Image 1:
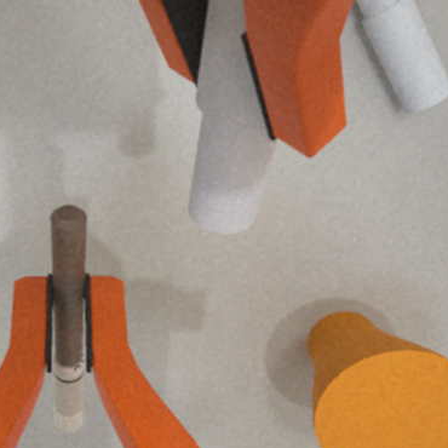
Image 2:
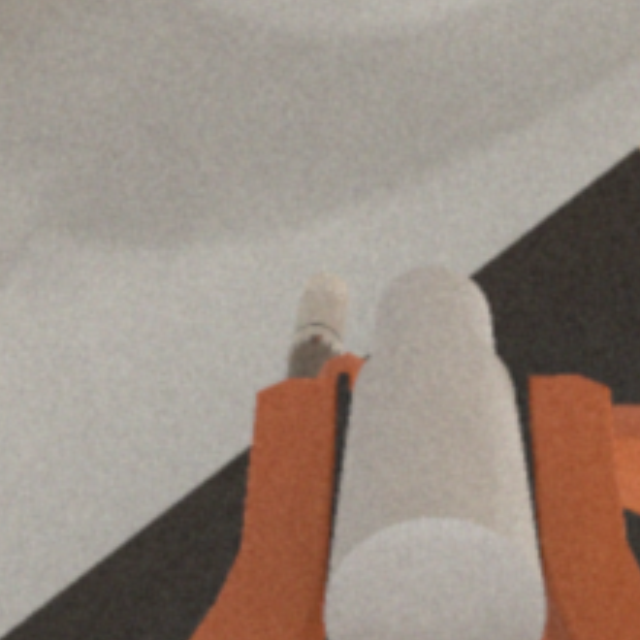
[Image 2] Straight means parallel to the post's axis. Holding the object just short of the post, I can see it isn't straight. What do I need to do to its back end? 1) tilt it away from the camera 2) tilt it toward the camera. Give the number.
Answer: 2

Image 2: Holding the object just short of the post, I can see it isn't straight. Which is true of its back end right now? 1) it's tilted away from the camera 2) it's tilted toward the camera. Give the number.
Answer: 1

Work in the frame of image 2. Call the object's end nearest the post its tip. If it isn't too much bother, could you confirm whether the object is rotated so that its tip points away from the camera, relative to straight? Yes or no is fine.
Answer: No

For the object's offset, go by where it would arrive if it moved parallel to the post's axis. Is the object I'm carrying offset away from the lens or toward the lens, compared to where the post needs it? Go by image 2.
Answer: It's offset toward the lens.

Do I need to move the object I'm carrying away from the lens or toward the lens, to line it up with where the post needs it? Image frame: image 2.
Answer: I need to move it away from the lens.

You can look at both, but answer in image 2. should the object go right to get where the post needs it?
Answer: no

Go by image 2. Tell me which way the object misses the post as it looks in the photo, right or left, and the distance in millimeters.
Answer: Right, 14.5 millimeters

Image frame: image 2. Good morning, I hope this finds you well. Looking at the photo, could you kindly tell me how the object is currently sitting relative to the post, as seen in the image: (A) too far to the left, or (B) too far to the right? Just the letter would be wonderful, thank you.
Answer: B
